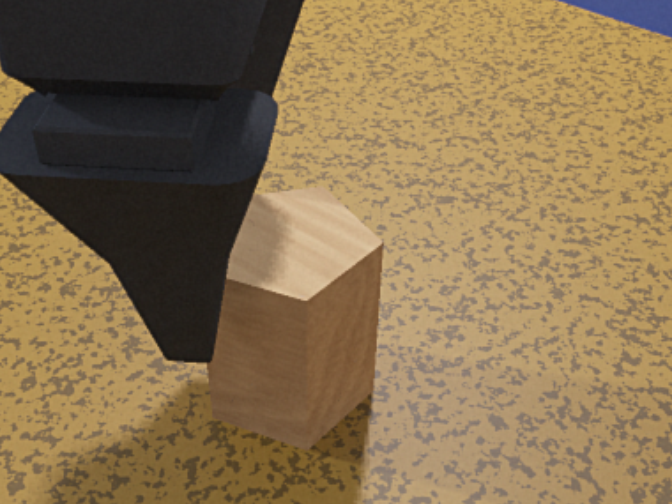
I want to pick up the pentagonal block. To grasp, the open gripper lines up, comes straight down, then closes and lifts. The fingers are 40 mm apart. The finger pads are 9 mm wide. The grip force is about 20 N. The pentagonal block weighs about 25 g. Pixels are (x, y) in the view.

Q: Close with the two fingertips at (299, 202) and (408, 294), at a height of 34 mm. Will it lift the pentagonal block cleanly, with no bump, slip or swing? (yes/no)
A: yes
